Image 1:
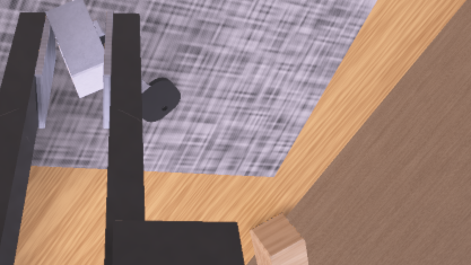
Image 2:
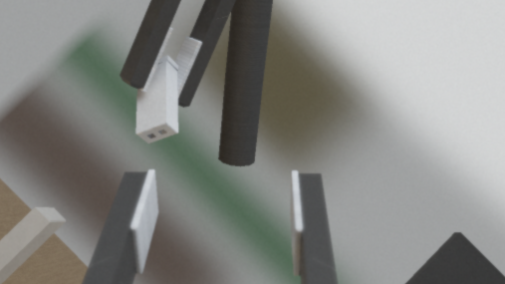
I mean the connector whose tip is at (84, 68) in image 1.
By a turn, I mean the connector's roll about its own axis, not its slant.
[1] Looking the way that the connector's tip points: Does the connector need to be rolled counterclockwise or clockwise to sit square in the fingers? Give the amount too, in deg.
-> clockwise, 24°

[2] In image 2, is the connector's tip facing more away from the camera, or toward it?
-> toward
